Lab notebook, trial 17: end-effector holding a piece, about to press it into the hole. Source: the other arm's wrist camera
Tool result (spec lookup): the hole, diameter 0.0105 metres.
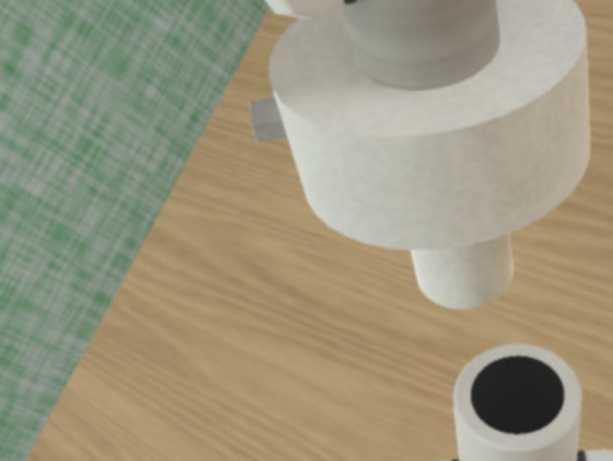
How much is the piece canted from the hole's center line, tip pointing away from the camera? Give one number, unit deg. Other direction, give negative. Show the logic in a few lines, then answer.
Tip at (466, 274)
30 mm back along its center line: (422, 20)
If it were straight, that would be at (449, 38)
The difference has a component of 21.5 px further from the camera
At about 8.13 px/mm, that's 21.5 / 8.13 = 2.6 mm
Its back end leans asin(2.6 / 30) = 5° that way, so its tip points nearer to the camera
Final answer: -5
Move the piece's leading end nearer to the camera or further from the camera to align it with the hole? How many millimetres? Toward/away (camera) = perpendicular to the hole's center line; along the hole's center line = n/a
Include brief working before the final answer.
Tip at (466, 274), hole at (517, 394)
Gap along the axis ≈ 10.8 mm
Pushed straight in, it lands at (470, 335)
Its miss has a component of 60.3 px further from the camera
Scale that way ≈ 7.3 px/mm
Offset = 60.3 / 7.3 = 8.3 mm
Final answer: nearer, 8.3 mm
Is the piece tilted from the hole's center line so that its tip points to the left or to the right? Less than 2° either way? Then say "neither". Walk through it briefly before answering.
Tip at (466, 274)
30 mm back along its center line: (422, 20)
If it were straight, that would be at (449, 38)
The difference has a component of 26.4 px to the left
At about 12.09 px/mm, that's 26.4 / 12.09 = 2.2 mm
Its back end leans asin(2.2 / 30) = 4° that way, so its tip points to the right
Final answer: right
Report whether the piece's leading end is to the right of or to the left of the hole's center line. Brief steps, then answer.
Tip at (466, 274), hole at (517, 394)
Gap along the axis ≈ 10.8 mm
Pushed straight in, it lands at (470, 335)
Its miss has a component of 44.8 px to the left
Scale that way ≈ 8.86 px/mm
Offset = 44.8 / 8.86 = 5.1 mm
Final answer: left
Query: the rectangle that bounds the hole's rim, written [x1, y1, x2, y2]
[470, 355, 564, 434]
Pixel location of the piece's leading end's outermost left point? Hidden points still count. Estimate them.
(420, 278)
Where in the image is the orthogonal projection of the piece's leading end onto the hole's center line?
(517, 336)
